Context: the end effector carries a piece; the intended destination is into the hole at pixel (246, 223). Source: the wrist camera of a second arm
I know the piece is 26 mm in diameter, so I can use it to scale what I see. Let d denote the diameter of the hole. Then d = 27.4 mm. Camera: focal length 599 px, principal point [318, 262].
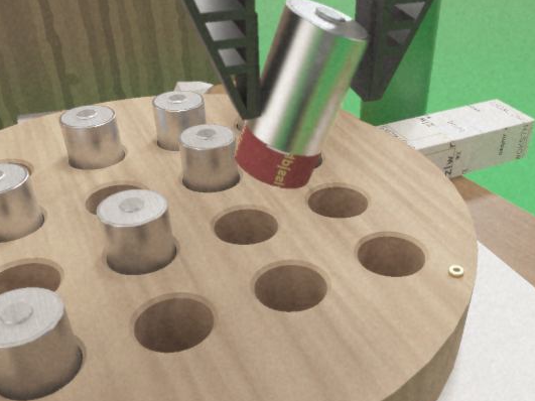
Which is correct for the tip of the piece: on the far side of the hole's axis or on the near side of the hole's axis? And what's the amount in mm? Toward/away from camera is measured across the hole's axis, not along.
near side, 37.8 mm

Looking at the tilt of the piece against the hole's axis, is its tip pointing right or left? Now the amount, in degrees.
left, 21°

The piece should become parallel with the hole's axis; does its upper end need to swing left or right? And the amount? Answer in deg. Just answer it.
left, 21°

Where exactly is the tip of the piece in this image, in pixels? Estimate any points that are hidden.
[272, 166]

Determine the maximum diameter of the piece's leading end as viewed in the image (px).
80 px

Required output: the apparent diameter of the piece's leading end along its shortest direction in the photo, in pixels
36 px

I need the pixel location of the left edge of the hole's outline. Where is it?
[213, 225]

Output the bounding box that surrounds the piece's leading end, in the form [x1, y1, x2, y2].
[233, 144, 308, 189]

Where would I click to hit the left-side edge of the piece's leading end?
[233, 155]

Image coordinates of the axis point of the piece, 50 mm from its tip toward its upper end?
[329, 17]

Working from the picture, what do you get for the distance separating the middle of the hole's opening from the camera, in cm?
25.7 cm

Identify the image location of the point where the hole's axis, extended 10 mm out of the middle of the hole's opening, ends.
[244, 203]

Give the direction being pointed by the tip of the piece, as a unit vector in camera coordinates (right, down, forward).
[-0.37, 0.75, 0.55]

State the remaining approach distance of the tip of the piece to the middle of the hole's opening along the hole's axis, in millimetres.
47.7 mm

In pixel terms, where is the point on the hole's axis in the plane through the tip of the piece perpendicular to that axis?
[239, 118]

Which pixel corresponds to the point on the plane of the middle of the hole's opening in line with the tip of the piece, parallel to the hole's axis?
[275, 278]
